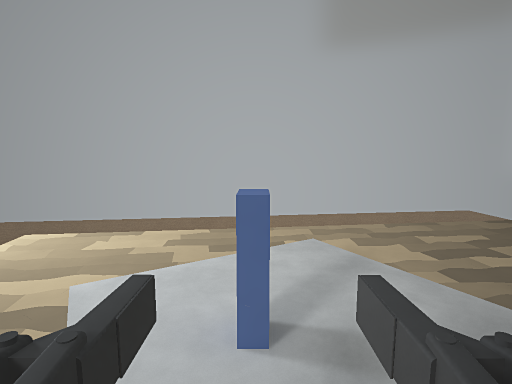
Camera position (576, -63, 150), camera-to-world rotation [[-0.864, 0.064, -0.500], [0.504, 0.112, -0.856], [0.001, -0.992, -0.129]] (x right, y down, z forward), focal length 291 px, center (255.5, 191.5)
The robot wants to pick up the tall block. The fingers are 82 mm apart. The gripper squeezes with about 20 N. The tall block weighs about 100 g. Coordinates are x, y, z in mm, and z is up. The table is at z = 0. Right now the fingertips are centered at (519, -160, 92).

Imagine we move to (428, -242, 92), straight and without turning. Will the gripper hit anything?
Yes.

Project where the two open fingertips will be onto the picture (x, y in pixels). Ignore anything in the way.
(251, 226) and (352, 227)

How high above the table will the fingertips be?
92 mm

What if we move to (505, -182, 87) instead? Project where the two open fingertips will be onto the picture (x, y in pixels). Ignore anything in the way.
(174, 281) and (338, 281)

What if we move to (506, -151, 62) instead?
(195, 366) and (392, 367)

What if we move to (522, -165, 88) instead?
(147, 304) and (341, 304)

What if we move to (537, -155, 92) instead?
(106, 315) and (332, 316)
